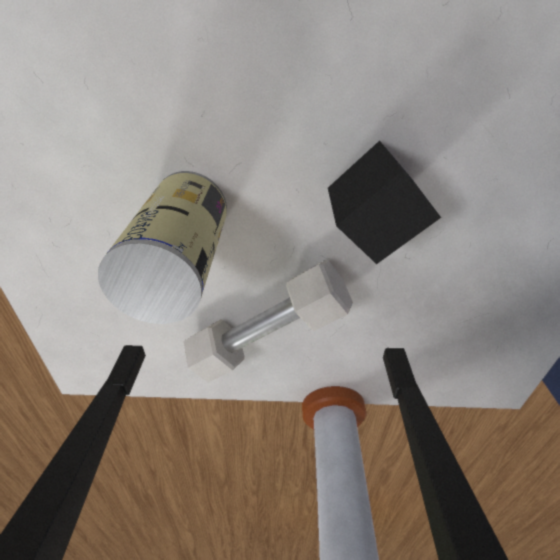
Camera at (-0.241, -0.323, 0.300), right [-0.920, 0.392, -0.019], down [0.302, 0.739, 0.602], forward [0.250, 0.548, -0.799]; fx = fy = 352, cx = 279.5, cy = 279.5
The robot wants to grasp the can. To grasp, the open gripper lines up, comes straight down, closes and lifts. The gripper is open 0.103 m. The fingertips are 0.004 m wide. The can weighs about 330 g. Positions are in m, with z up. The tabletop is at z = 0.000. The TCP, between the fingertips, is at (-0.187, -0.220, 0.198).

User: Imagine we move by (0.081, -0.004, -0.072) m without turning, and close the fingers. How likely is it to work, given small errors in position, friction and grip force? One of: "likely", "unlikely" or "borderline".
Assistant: unlikely

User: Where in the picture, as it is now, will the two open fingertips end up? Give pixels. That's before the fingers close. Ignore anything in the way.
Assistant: (73, 292) and (232, 293)

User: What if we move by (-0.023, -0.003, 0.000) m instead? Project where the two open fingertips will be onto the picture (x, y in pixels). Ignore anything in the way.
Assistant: (186, 331) and (438, 333)

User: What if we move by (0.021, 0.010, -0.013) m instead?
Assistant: (130, 353) and (340, 355)
